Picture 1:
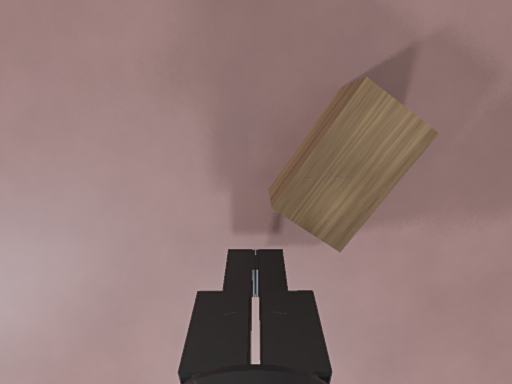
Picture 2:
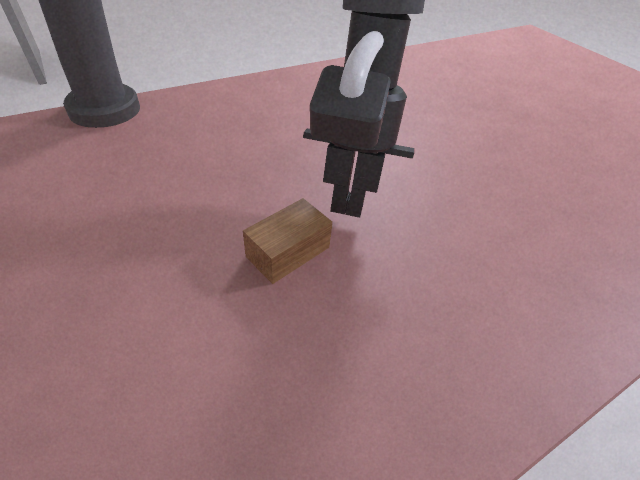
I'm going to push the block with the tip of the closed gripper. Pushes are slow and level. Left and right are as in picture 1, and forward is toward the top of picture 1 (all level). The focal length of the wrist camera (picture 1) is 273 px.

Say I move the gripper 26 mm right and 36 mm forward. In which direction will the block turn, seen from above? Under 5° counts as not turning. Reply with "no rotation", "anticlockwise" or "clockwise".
no rotation

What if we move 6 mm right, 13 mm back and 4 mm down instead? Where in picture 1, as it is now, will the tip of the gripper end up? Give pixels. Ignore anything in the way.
(265, 277)
